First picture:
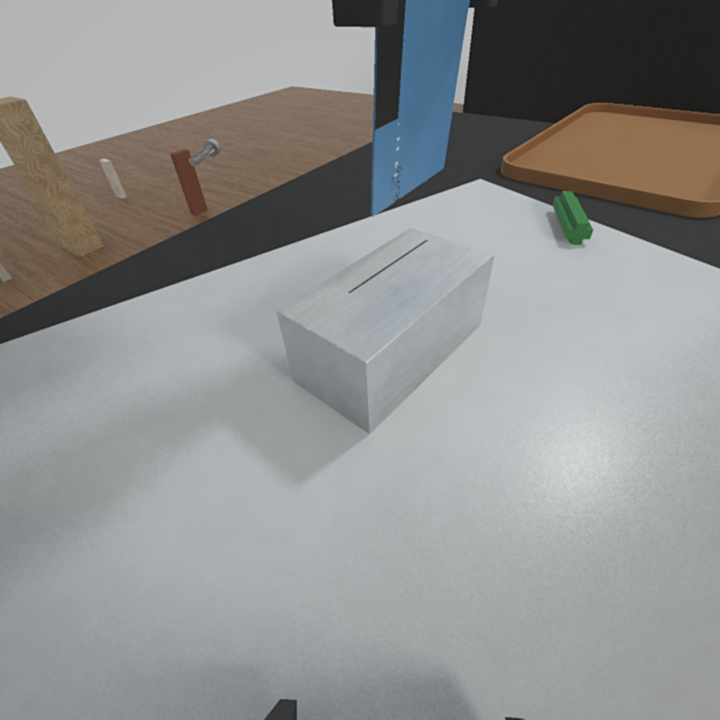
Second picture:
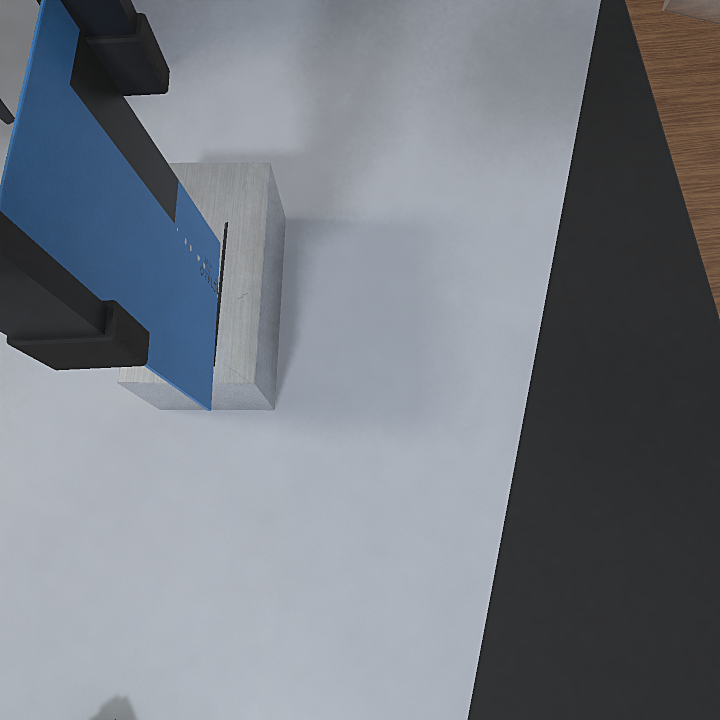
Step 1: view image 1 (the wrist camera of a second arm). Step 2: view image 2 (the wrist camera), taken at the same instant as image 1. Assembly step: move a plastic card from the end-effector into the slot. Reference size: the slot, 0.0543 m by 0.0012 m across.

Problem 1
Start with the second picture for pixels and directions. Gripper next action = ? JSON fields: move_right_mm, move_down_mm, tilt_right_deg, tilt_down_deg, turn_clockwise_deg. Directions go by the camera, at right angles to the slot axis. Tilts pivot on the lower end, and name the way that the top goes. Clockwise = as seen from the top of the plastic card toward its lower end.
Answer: {"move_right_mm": -6.1, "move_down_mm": -20.8, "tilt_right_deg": 6, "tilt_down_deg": 3, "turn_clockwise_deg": 3}
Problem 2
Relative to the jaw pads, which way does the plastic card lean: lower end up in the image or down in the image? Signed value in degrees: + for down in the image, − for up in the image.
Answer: 3
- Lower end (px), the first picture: (410, 190)
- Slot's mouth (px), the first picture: (391, 264)
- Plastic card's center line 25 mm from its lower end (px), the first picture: (416, 127)
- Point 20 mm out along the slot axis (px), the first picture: (391, 219)
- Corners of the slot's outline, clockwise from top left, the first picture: (349, 291), (424, 240), (427, 241), (351, 292)
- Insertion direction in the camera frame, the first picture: [0.04, 0.72, 0.69]
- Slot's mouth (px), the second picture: (220, 291)
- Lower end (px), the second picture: (214, 322)
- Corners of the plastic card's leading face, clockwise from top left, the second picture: (217, 247), (220, 247), (211, 406), (208, 406)
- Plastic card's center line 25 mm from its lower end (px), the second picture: (179, 283)
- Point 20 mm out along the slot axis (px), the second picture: (203, 264)
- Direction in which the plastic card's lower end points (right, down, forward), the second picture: [0.12, 0.35, 0.93]
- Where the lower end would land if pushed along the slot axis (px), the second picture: (233, 348)
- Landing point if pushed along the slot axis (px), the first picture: (408, 241)
